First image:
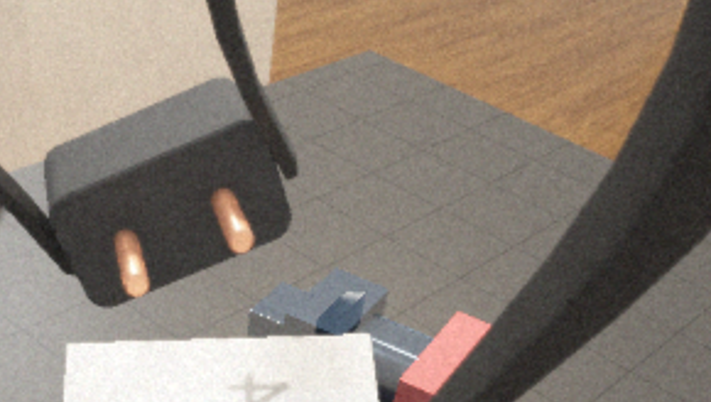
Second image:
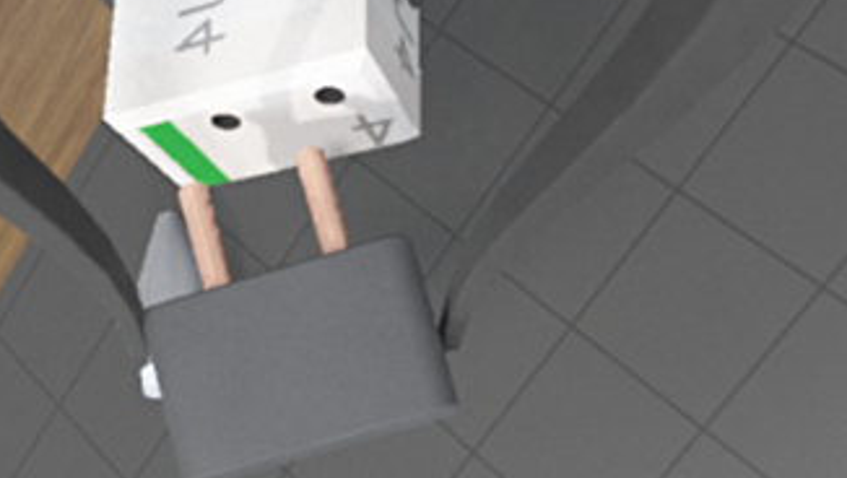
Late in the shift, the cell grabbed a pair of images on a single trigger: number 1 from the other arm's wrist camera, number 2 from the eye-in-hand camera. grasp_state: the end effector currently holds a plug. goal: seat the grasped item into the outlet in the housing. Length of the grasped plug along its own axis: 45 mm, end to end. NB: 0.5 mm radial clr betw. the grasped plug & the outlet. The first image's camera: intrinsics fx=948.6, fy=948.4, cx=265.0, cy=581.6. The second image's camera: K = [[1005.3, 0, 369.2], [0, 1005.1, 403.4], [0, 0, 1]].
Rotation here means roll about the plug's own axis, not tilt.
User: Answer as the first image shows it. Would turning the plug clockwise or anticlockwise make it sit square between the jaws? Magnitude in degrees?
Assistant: anticlockwise, 8°
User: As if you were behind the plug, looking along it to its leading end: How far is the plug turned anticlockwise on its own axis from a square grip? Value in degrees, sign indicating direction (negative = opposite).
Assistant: +8
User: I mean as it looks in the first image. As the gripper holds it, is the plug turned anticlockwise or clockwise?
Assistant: clockwise
